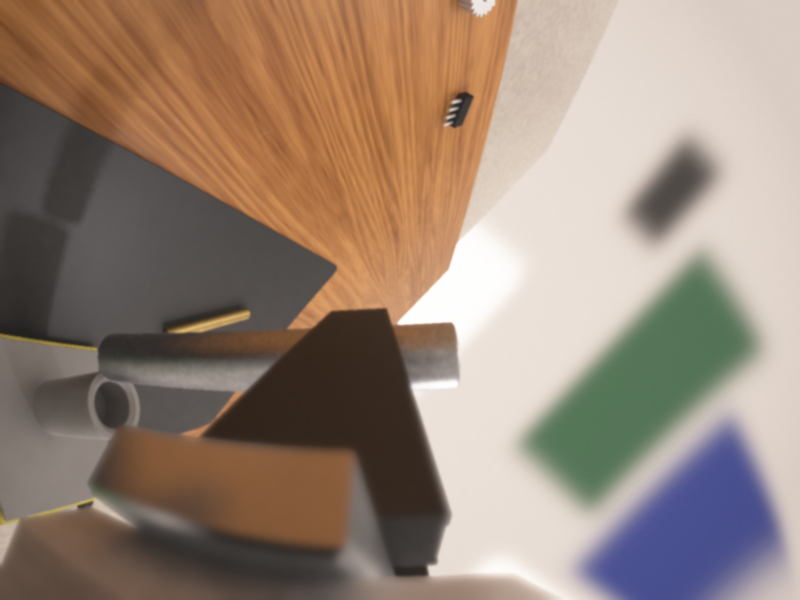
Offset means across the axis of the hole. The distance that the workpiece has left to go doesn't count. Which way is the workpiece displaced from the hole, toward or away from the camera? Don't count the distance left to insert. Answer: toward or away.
away
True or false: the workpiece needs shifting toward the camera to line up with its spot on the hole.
True
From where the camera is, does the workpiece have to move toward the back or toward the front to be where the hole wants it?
front
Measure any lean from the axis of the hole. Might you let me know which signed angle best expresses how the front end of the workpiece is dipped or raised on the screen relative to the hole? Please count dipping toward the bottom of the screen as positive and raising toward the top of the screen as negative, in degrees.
-8°
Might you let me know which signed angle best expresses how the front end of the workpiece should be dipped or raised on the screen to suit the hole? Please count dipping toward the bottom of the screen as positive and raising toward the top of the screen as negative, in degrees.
+8°
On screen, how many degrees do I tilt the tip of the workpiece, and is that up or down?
8°, down
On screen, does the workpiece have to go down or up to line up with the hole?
Down
